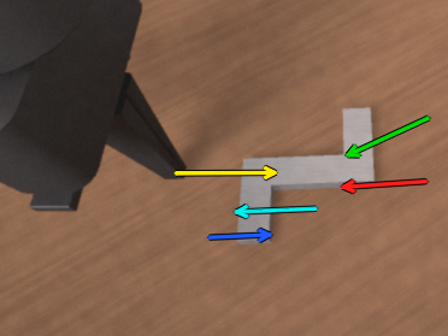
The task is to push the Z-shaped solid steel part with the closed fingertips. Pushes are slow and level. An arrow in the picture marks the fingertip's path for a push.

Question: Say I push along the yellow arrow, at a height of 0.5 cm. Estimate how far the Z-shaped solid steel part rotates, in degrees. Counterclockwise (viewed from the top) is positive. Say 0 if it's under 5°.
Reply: 0
